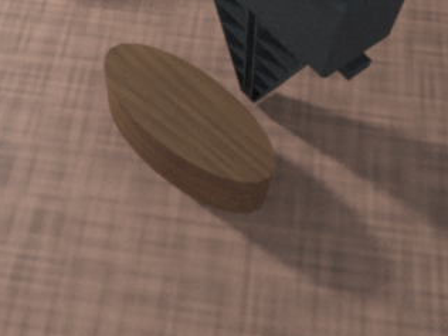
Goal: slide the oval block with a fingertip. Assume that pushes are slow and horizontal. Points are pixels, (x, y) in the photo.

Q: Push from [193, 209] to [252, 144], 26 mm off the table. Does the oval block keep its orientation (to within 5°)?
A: No
